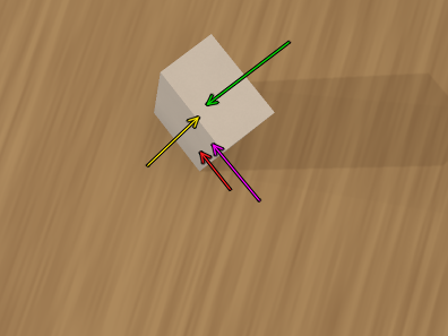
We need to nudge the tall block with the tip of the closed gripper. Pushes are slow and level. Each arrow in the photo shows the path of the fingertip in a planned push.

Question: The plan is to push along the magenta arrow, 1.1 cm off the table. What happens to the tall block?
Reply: It slides along with almost no turn.
